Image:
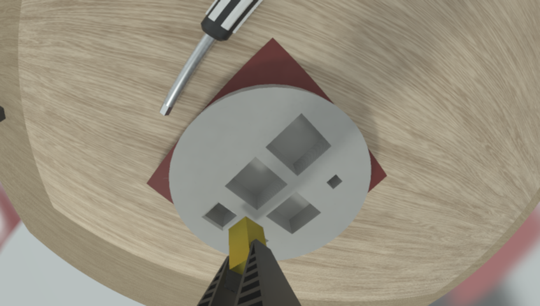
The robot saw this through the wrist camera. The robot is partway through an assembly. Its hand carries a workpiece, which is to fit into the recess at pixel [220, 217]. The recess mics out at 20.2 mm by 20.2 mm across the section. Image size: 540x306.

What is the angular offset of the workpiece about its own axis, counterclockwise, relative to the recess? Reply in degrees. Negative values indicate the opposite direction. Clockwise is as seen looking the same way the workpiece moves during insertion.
-3
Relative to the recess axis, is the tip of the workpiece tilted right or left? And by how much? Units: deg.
left, 5 degrees
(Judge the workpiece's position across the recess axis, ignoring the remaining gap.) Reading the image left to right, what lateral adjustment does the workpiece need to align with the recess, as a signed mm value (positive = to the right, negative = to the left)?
-21.6 mm
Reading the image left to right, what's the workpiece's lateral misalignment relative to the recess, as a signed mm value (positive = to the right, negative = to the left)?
+21.6 mm
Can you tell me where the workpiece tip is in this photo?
(245, 228)
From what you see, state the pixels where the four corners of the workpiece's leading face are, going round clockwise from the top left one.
(228, 228), (245, 215), (263, 227), (246, 239)
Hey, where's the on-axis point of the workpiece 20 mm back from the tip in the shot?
(247, 247)
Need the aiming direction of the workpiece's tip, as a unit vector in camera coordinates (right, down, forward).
[-0.16, -0.45, 0.88]
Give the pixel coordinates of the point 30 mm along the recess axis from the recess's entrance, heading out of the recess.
(216, 243)
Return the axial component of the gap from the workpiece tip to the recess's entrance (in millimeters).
13.3 mm
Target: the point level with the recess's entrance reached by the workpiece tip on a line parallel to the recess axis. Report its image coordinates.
(246, 217)
